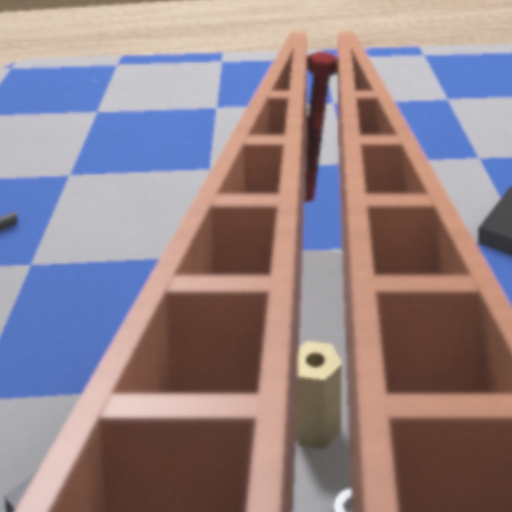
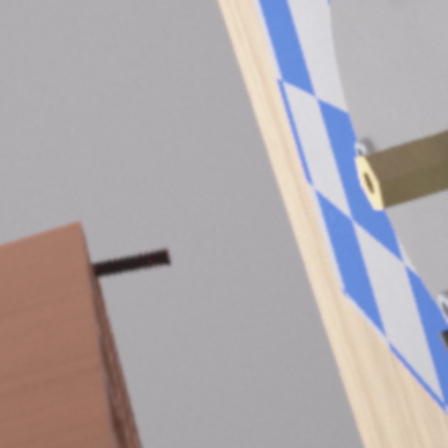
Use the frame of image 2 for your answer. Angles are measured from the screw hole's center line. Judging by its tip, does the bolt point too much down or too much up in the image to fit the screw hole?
down

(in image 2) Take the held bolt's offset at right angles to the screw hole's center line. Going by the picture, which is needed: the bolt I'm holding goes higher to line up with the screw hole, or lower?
higher

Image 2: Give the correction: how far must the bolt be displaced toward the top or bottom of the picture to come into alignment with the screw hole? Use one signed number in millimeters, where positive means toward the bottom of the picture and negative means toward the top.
-1.9 mm
